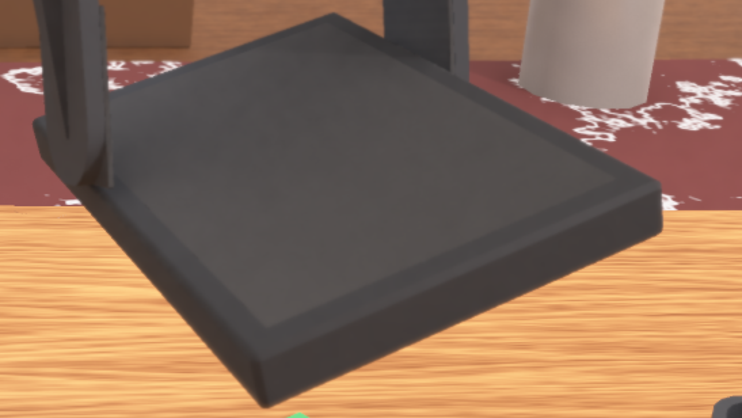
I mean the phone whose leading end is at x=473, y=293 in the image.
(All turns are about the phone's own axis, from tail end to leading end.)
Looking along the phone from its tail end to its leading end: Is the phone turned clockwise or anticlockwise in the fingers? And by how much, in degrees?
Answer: clockwise, 16°
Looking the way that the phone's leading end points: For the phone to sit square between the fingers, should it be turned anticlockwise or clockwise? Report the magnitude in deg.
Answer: anticlockwise, 16°
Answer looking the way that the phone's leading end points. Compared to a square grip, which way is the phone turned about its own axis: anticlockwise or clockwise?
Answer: clockwise
